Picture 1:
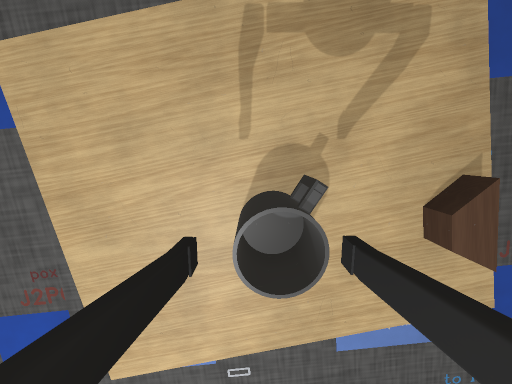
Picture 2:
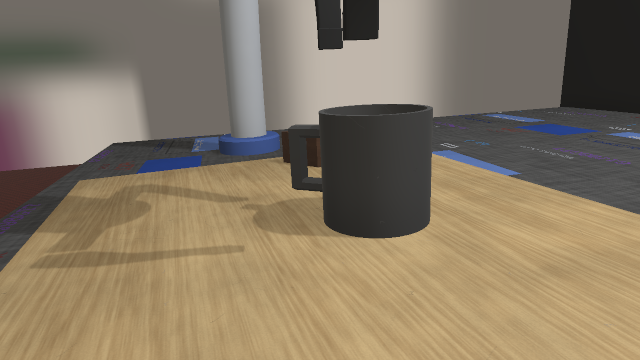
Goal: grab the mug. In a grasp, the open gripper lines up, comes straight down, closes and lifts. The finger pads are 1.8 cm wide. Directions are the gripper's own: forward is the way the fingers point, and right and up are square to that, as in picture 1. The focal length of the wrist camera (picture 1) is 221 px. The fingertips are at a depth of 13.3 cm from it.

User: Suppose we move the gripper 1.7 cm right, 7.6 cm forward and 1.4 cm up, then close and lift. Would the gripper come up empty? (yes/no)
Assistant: no

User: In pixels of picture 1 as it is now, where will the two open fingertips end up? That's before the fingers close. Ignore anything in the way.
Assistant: (235, 200) and (328, 200)

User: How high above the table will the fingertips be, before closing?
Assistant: 4.8 cm
